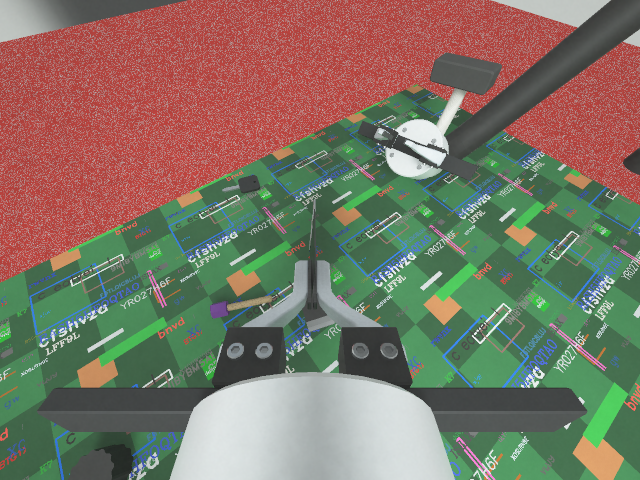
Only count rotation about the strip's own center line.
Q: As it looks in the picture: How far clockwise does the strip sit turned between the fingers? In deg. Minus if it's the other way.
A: 5
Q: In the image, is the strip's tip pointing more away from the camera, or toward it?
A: Away
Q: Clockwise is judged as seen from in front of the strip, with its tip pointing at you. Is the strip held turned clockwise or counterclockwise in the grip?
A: Counterclockwise
